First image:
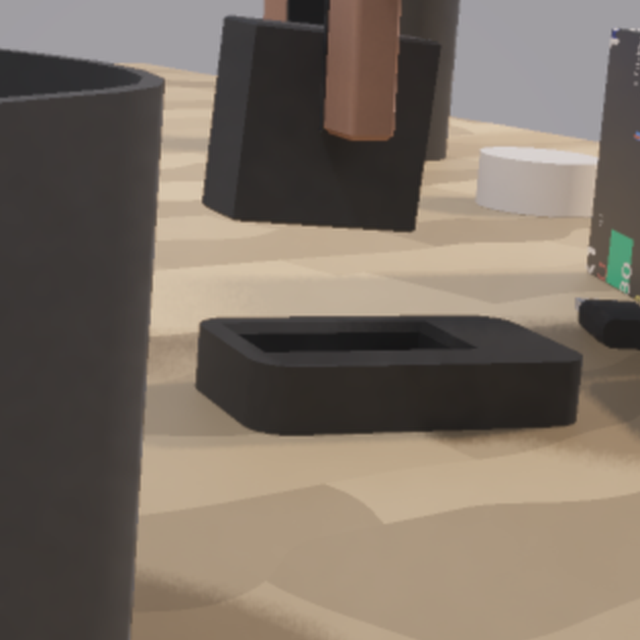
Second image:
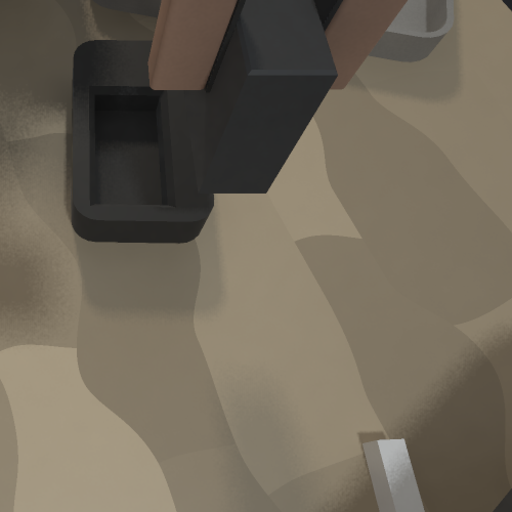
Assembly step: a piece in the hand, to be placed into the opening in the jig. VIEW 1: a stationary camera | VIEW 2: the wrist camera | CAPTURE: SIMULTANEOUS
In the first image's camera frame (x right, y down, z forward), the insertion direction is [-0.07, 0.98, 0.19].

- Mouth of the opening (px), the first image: (348, 335)
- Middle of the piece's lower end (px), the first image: (307, 220)
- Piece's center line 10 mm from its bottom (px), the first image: (314, 168)
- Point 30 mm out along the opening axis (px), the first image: (360, 192)
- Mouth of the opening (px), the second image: (130, 143)
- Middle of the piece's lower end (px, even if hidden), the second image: (221, 135)
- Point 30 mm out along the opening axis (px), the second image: (145, 70)
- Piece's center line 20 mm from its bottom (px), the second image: (247, 72)
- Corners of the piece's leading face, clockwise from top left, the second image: (184, 84), (239, 84), (262, 193), (199, 193)
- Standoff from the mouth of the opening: 28 mm
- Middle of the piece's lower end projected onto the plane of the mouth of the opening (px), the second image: (194, 195)
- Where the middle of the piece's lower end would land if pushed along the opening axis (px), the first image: (297, 359)

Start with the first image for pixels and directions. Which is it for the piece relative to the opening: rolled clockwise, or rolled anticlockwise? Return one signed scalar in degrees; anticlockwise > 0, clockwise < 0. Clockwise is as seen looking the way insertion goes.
1

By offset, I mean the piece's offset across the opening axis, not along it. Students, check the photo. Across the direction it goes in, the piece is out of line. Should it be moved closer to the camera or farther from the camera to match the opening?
Farther

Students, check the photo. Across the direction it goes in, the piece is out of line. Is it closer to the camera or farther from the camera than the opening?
Closer

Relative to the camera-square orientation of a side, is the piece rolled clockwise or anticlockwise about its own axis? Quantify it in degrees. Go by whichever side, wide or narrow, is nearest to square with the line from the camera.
25° anticlockwise

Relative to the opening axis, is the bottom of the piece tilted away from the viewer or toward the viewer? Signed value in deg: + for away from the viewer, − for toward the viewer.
-1

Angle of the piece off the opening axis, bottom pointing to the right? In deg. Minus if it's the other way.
-3

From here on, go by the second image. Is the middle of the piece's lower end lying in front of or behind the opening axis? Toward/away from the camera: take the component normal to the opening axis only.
In front
